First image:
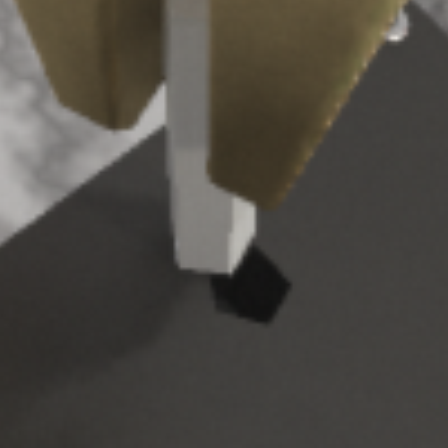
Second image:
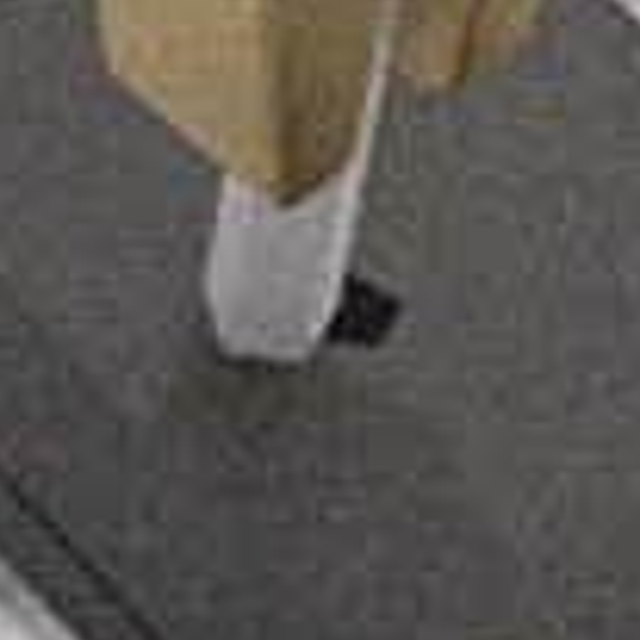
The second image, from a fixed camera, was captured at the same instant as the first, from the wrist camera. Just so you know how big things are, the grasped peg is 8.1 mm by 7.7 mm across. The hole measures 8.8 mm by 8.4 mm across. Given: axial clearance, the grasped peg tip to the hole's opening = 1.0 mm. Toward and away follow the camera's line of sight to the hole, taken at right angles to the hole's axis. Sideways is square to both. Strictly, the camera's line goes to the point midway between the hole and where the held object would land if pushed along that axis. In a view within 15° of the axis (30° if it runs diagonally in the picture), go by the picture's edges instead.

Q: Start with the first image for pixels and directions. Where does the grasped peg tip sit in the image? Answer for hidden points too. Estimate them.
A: x=210, y=241
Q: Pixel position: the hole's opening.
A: x=247, y=284
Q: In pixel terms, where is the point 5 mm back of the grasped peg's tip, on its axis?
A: x=210, y=214
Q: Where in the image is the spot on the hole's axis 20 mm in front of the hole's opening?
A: x=317, y=165
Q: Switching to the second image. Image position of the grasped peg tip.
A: x=267, y=316
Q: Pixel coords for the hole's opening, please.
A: x=335, y=308
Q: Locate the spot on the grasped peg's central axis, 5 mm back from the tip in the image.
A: x=277, y=265
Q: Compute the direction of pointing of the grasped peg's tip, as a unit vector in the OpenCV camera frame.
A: [-0.16, 0.60, 0.78]
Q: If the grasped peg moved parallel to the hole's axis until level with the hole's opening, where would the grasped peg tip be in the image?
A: x=265, y=330
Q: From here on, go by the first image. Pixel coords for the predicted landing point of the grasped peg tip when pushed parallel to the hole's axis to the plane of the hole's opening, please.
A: x=207, y=246
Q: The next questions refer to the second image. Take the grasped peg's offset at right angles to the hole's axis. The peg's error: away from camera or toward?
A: Toward the camera.
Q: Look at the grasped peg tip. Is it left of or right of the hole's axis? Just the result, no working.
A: left
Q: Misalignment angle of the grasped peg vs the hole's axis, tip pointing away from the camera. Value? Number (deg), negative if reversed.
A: 16
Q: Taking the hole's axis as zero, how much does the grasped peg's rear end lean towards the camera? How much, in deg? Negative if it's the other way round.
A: 16
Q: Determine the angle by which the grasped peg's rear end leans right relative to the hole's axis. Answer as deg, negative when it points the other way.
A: 2
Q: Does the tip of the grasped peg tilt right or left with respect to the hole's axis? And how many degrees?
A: left, 2 degrees
